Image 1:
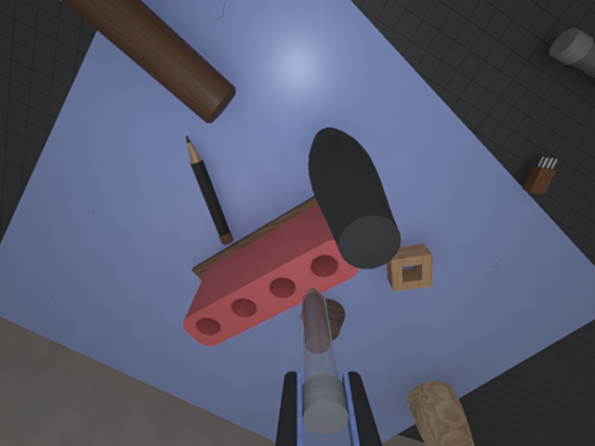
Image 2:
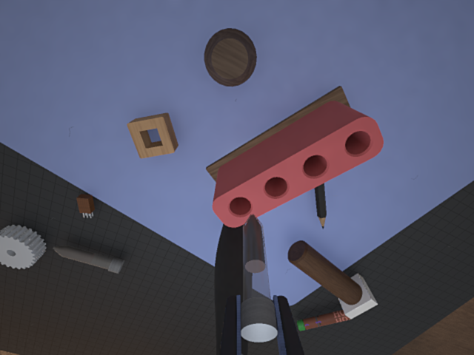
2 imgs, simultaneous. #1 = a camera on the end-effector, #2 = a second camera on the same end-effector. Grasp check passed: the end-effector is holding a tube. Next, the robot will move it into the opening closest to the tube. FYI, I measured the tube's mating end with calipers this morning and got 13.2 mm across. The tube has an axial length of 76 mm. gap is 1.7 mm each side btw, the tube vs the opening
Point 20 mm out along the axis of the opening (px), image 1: (327, 288)
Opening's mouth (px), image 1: (324, 267)
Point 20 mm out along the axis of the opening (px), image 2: (240, 223)
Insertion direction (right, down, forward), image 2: [0.00, -0.46, 0.89]
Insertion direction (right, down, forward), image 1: [0.00, -0.46, 0.89]
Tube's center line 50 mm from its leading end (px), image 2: (255, 279)
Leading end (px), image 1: (312, 289)
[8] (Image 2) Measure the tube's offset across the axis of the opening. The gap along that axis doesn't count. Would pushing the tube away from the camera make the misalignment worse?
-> No
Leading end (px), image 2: (252, 215)
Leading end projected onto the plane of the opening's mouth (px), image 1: (310, 272)
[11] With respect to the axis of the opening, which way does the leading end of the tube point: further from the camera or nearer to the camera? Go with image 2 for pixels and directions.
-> Nearer
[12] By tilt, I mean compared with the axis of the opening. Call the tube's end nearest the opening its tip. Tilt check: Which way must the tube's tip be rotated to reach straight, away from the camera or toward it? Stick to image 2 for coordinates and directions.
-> The tip must be rotated 4.9° away from the camera.
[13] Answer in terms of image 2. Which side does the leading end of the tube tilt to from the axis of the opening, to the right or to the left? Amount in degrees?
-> Right, 1.3°
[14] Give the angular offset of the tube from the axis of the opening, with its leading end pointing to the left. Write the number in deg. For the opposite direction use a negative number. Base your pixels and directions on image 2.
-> -1.3
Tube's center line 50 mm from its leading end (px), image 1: (319, 358)
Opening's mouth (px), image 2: (240, 207)
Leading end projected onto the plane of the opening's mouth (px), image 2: (251, 202)
